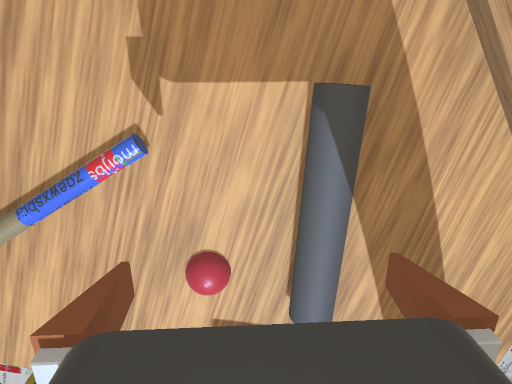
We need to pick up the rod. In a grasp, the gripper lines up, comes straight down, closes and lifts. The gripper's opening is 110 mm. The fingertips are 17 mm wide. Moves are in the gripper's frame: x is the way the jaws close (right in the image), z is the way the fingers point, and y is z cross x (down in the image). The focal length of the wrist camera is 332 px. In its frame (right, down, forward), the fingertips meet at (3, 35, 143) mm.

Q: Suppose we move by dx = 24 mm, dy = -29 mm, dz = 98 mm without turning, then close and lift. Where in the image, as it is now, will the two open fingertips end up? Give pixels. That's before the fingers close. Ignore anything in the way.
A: (206, 155) and (367, 151)

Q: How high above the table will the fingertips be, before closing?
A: 13 mm

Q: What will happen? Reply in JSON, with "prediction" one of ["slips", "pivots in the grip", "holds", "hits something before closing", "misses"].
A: {"prediction": "holds"}
